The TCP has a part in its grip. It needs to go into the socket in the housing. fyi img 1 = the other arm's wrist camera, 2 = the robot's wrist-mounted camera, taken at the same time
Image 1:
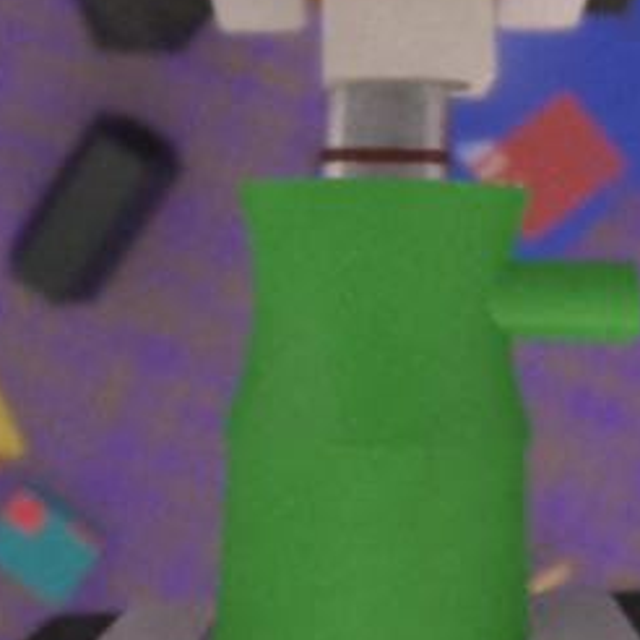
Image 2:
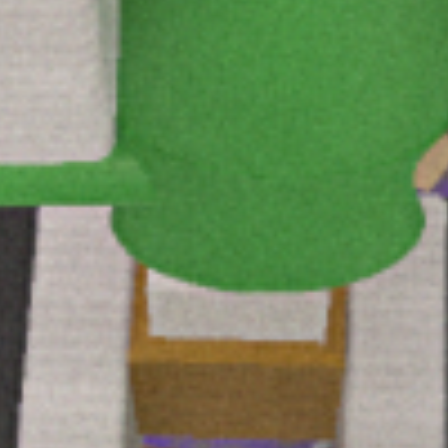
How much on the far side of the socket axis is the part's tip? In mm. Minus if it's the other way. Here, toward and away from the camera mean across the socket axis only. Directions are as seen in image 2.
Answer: -2
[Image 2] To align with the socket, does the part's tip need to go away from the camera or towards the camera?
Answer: away
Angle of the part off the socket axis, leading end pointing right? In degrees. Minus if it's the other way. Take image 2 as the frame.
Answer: -2.4
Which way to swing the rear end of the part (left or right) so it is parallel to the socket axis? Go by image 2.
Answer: left
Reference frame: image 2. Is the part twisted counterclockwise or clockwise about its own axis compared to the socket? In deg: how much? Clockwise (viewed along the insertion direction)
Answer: counterclockwise, 3.2°
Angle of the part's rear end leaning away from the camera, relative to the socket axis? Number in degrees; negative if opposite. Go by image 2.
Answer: -0.2
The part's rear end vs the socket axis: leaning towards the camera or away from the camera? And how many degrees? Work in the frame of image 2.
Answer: towards, 0.2°
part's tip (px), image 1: (386, 91)
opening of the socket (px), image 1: (407, 87)
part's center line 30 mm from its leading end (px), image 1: (373, 585)
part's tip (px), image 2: (263, 262)
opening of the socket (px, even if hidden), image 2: (241, 241)
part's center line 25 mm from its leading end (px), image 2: (289, 65)
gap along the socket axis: 1 mm
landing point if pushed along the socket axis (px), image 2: (263, 265)
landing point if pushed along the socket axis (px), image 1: (386, 82)
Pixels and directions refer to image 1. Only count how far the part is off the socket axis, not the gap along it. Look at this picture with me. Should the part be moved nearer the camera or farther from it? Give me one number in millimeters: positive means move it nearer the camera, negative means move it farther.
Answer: -2 mm
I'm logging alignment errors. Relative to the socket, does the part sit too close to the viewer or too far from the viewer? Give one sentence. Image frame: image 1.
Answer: It sits too close to the viewer.
